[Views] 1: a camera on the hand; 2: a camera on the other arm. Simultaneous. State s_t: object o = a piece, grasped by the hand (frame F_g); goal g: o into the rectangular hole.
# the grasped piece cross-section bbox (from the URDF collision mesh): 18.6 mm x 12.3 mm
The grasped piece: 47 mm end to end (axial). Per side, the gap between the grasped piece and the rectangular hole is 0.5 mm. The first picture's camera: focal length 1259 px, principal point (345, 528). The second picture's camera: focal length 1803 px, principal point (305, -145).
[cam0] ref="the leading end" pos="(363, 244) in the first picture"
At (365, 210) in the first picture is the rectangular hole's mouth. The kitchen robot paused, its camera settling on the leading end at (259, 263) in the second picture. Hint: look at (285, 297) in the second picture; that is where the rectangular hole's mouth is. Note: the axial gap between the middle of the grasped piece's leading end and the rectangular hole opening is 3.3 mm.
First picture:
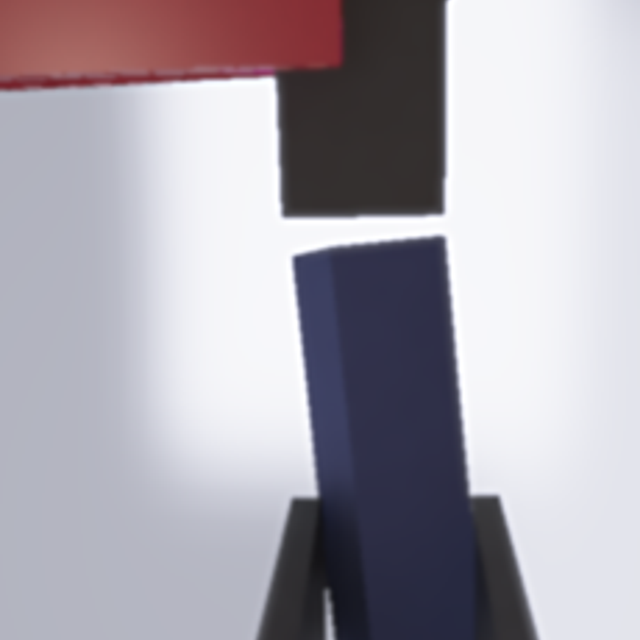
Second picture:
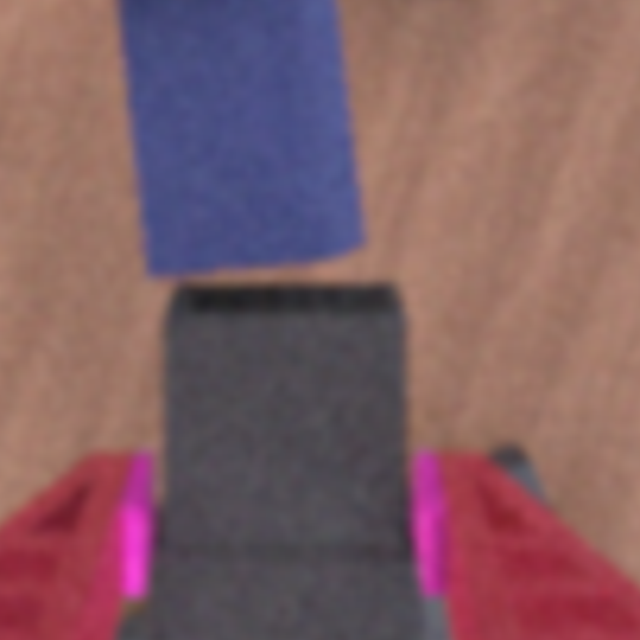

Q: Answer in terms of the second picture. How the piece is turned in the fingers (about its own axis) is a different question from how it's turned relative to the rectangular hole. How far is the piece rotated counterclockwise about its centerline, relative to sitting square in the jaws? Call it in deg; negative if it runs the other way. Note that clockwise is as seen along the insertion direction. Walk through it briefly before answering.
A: Across its leading end, its midline runs from (170, 272) to (350, 254)
Square in the fingers, that would run from (164, 275) to (354, 251)
So it's rolled about 17° clockwise
Answer: -17
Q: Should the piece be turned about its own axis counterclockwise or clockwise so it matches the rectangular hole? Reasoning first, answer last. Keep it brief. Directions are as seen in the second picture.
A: Across its leading end, its midline runs from (170, 272) to (350, 254)
Matched to the rectangular hole, that would run from (164, 275) to (354, 251)
So it's rolled about 17° clockwise
Answer: counterclockwise
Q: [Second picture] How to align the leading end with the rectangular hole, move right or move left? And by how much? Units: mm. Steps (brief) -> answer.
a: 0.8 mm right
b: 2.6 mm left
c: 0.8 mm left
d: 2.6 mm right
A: Leading end at (259, 263), rectangular hole at (285, 297)
Gap along the axis ≈ 3.3 mm
Pushed straight in, it lands at (259, 297)
Its miss has a component of 26.5 px left
Scale that way ≈ 10.31 px/mm
Offset = 26.5 / 10.31 = 2.6 mm
Answer: d
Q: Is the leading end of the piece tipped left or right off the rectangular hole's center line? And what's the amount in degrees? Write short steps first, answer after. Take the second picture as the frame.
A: Leading end at (259, 263)
20 mm back along its center line: (234, 55)
If it were straight, that would be at (259, 54)
The difference has a component of 24.8 px left
At about 10.21 px/mm, that's 24.8 / 10.21 = 2.4 mm
Its back end leans asin(2.4 / 20) = 7° that way, so its leading end points right
Answer: right, 7°
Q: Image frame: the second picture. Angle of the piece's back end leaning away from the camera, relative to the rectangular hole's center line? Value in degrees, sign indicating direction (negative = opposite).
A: 5
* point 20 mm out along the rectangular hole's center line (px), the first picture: (368, 394)
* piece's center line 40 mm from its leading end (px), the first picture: (401, 608)
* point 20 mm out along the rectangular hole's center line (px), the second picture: (285, 88)
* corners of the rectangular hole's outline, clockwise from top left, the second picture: (189, 284), (383, 284), (389, 312), (180, 312)
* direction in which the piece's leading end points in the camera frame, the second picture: [0.12, 0.98, -0.13]
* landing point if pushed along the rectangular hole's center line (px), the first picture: (363, 212)
